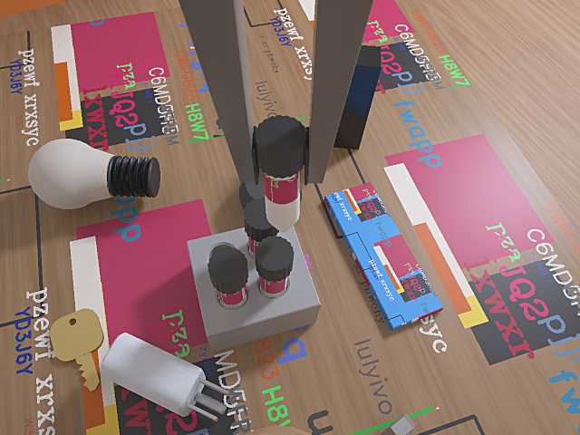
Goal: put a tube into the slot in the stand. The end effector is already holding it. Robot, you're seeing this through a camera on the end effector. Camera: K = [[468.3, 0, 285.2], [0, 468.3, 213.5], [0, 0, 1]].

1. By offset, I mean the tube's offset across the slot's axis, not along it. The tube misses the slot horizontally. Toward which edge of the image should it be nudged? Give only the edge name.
left
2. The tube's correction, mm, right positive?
-31.0 mm
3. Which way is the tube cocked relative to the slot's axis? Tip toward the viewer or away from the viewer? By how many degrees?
toward, 2°
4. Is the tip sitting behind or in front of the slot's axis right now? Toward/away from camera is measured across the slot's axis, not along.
in front
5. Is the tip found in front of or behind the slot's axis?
in front
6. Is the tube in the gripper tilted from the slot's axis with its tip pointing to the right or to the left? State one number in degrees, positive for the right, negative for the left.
3
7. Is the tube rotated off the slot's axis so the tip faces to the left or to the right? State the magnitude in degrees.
right, 3°
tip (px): [283, 229]
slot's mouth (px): [222, 256]
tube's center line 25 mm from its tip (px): [282, 199]
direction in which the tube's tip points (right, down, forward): [0.01, 0.53, 0.85]
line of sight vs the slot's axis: 26°
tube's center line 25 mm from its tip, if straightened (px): [285, 200]
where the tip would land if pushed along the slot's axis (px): [280, 267]
